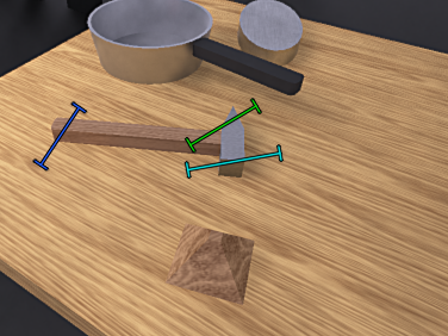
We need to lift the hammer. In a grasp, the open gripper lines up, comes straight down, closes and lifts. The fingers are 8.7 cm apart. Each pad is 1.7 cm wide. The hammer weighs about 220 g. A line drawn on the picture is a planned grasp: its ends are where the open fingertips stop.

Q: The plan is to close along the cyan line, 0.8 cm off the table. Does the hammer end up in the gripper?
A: Yes
